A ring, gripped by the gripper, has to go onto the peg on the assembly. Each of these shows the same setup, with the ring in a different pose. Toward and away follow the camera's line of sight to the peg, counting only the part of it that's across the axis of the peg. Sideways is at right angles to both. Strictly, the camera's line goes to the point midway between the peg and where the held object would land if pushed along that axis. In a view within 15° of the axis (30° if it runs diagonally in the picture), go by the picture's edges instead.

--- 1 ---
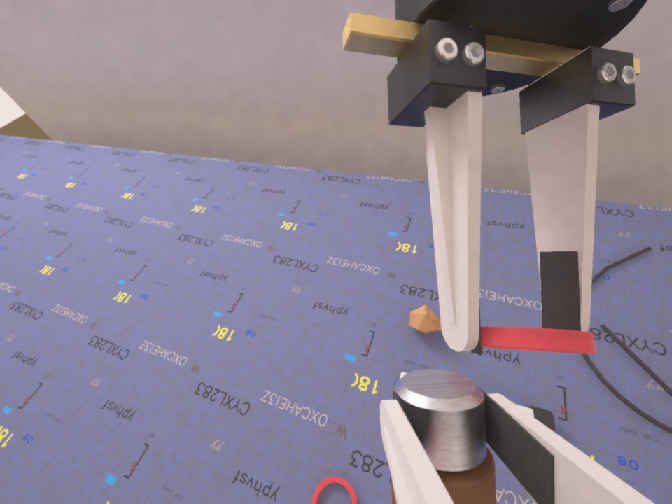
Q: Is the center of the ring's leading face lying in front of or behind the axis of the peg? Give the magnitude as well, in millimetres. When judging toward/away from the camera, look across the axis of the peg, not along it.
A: Behind, 20.9 mm
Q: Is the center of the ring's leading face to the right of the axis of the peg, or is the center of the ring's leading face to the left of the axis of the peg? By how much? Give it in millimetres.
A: Right, 23.1 mm
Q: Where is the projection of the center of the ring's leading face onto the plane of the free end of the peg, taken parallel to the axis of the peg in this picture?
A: (521, 366)
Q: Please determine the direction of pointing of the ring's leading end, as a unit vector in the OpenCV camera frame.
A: [-0.07, 0.96, -0.28]
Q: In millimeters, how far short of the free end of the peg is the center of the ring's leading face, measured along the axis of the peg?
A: 5.4 mm

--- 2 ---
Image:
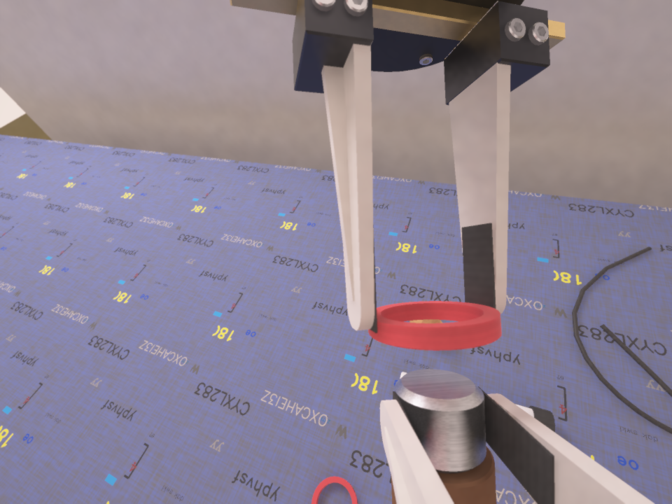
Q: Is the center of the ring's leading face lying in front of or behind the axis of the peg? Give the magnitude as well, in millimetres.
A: Behind, 2.2 mm
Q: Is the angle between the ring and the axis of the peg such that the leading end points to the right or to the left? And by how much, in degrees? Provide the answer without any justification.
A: Right, 2 deg
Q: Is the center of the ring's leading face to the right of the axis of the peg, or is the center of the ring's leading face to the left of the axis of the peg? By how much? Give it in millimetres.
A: Left, 1.1 mm
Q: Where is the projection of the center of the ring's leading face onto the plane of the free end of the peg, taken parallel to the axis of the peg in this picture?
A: (432, 379)
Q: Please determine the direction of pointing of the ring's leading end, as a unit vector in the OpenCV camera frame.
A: [0.07, 1.00, -0.01]
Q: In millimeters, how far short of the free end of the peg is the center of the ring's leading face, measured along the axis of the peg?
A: 14.1 mm

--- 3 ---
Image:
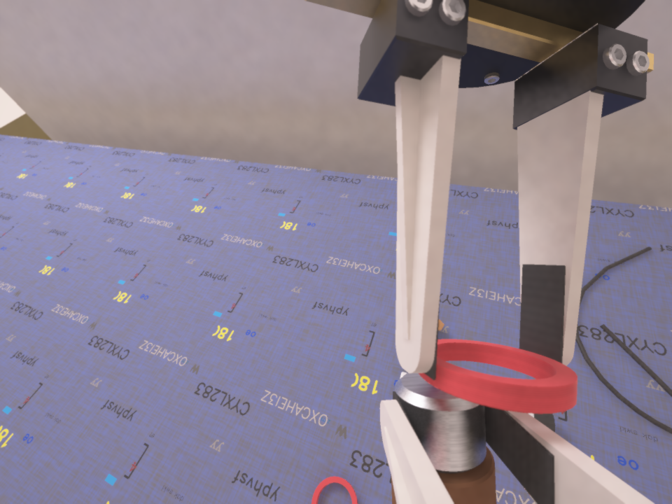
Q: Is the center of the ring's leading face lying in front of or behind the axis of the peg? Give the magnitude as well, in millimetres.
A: In front, 2.2 mm
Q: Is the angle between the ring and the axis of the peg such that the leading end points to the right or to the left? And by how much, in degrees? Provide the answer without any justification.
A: Left, 5 deg
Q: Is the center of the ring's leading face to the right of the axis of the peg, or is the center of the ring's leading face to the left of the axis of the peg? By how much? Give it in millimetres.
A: Right, 13.0 mm
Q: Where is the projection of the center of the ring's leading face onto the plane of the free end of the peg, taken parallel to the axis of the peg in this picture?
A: (488, 392)
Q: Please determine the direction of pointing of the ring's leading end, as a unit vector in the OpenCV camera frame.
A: [-0.06, 1.00, -0.03]
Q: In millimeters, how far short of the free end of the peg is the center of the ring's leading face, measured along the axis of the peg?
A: 3.4 mm

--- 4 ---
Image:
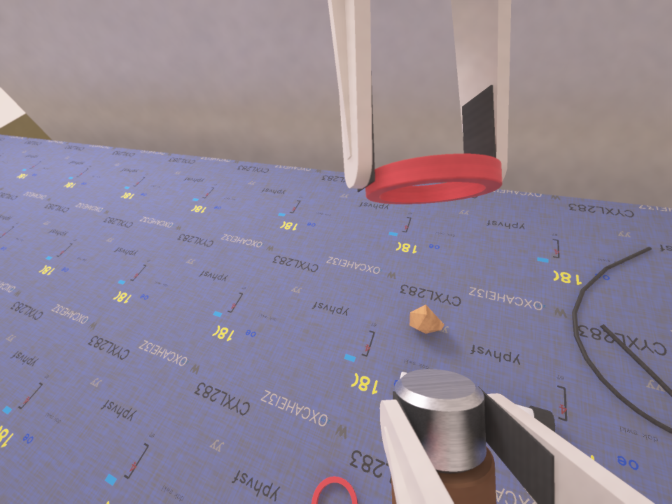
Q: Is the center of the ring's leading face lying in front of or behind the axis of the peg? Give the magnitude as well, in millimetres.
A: 0.0 mm
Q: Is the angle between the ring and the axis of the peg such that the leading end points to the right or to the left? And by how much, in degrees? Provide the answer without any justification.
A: 0 deg
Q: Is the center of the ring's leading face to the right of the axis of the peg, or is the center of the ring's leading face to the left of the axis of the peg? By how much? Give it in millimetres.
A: 0.0 mm
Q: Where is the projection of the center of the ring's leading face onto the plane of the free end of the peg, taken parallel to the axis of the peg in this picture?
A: (437, 382)
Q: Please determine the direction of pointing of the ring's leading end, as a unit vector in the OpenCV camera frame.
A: [0.03, 1.00, -0.01]
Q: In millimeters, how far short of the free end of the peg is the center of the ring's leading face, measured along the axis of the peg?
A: 53.7 mm

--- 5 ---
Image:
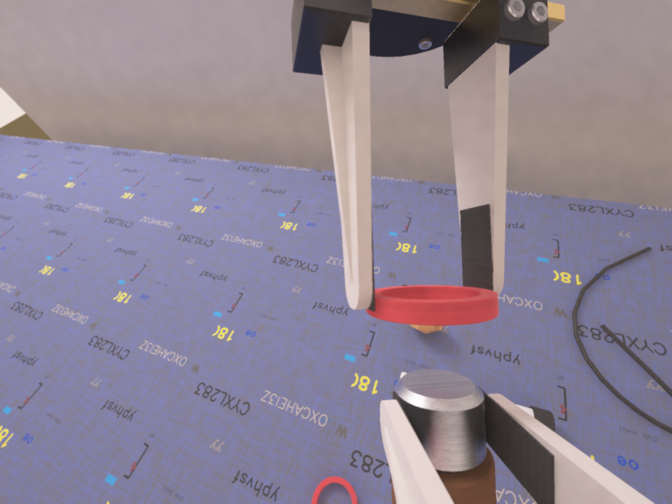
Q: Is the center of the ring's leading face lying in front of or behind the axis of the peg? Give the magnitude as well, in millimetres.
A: Behind, 2.4 mm
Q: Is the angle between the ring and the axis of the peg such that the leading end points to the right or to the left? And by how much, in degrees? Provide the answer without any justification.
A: 0 deg
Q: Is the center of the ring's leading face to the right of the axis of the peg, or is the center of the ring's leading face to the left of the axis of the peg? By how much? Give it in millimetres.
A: Left, 1.6 mm
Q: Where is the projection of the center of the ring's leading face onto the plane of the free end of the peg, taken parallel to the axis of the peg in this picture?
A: (431, 378)
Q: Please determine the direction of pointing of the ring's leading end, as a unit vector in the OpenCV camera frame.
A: [0.03, 1.00, -0.01]
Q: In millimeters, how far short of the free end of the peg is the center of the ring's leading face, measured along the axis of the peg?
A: 19.8 mm
